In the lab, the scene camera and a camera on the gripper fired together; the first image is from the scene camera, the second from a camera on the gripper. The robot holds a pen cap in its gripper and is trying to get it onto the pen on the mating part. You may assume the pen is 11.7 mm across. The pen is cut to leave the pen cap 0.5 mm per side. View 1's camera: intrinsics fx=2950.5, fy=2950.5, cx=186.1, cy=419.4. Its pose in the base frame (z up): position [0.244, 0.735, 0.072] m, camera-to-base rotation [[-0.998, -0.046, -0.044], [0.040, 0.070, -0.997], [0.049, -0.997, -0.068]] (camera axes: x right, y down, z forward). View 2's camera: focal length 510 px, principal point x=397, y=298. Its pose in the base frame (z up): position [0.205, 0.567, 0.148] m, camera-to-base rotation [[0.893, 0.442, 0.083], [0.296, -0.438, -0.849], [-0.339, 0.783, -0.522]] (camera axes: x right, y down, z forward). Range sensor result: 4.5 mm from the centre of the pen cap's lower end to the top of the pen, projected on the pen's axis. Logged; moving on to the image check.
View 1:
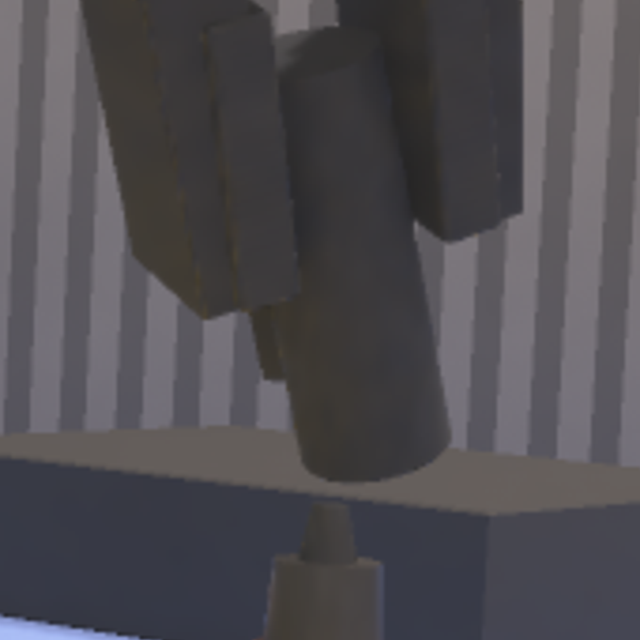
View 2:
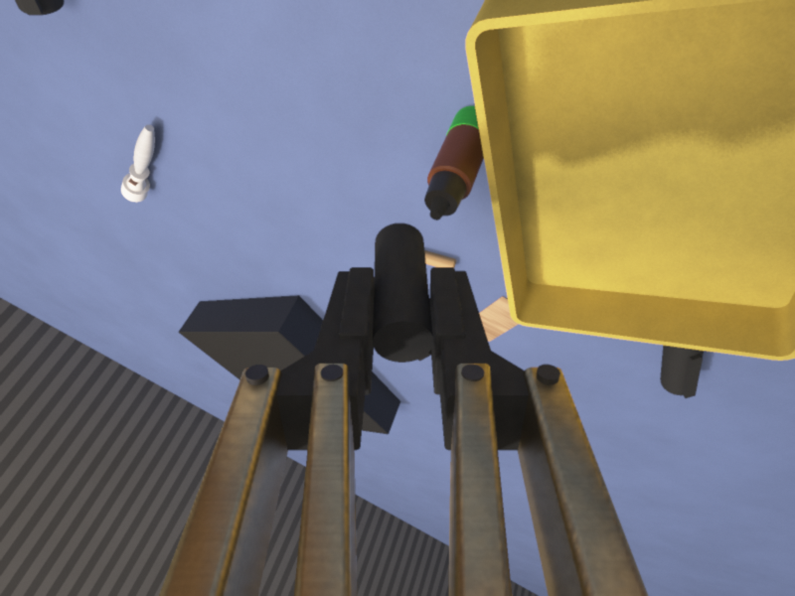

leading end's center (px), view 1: x=376, y=449
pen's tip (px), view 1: x=330, y=504
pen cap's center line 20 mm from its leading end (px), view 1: x=342, y=268
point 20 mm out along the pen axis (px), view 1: x=341, y=297
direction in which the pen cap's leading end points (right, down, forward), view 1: [0.20, 0.89, 0.40]
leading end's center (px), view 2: x=399, y=242
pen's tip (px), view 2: x=435, y=216
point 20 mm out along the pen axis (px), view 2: x=413, y=266
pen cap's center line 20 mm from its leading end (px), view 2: x=400, y=284
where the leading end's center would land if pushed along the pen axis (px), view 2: x=404, y=232
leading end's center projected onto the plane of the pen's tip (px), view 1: x=374, y=493
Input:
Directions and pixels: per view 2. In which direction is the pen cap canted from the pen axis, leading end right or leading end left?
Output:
left
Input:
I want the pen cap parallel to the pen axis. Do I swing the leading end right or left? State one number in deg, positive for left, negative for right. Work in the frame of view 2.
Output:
-16
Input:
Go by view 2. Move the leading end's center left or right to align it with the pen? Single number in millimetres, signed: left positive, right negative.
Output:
-6.7
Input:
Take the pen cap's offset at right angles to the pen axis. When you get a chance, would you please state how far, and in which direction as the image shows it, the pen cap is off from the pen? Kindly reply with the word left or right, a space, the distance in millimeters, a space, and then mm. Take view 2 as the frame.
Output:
left 6.7 mm
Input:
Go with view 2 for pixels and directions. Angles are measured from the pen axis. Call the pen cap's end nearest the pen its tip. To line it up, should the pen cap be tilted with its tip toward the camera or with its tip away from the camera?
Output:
Tilt it 19° with its tip toward the camera.
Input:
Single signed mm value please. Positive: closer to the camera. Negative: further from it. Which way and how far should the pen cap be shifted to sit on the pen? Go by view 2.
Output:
13.2
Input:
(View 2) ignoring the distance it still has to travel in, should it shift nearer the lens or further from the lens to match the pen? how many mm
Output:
nearer the lens, 13.2 mm
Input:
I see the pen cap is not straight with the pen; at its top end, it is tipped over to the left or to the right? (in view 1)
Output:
It is tipped to the left.
